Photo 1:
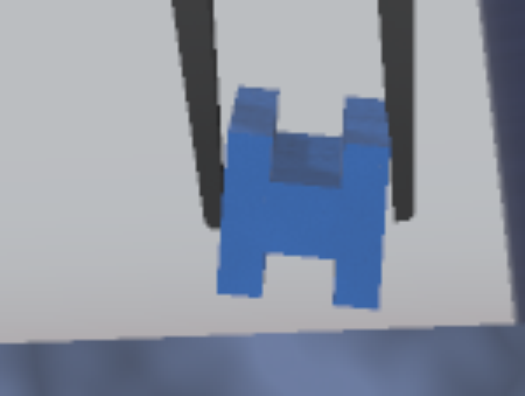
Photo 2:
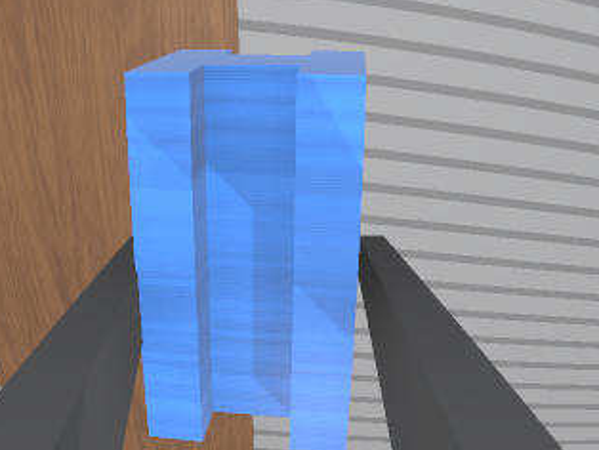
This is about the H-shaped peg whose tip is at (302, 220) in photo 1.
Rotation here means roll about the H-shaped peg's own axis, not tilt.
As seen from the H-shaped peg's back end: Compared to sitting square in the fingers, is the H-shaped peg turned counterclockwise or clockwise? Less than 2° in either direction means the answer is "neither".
Counterclockwise
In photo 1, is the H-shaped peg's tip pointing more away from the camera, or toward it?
Toward
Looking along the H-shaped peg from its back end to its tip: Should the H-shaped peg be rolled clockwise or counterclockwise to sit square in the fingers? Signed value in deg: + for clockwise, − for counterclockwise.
8
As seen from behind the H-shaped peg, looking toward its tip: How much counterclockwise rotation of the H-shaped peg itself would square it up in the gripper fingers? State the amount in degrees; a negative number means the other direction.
-8
